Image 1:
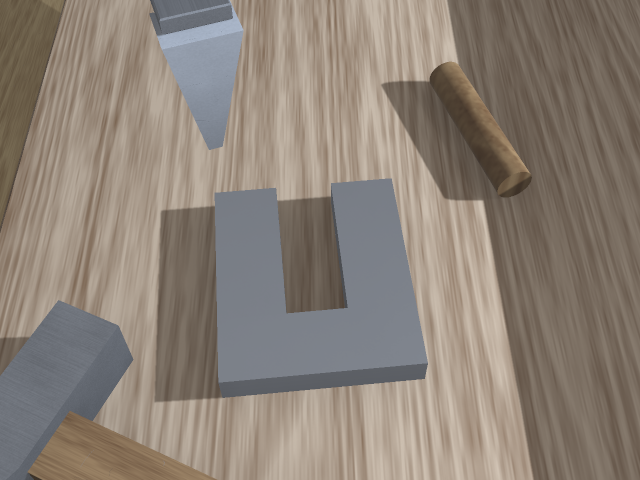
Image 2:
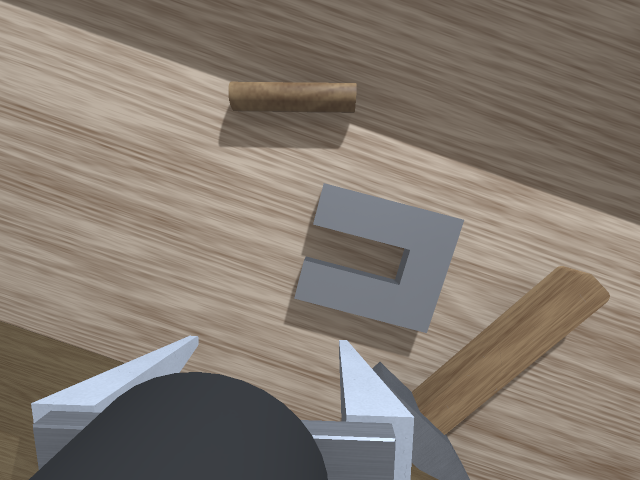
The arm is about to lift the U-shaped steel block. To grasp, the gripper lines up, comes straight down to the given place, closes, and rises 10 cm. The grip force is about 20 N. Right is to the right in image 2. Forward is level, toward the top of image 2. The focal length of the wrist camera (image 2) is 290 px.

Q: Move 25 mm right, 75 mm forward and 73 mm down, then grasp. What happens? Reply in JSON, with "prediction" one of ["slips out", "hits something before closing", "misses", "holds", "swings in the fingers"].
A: {"prediction": "hits something before closing"}

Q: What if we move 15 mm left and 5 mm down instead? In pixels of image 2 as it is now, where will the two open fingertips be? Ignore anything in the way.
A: [173, 335] and [308, 338]

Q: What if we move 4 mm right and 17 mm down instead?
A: [219, 325] and [346, 328]

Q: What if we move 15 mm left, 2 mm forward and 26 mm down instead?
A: [192, 315] and [311, 317]

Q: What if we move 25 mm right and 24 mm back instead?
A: [248, 385] and [387, 390]

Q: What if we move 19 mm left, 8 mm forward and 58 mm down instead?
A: [208, 288] and [309, 291]

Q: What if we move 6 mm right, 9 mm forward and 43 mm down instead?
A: [236, 295] and [346, 297]

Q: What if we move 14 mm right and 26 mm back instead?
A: [228, 387] and [366, 392]

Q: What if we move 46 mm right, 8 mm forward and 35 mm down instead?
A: [297, 302] and [413, 304]
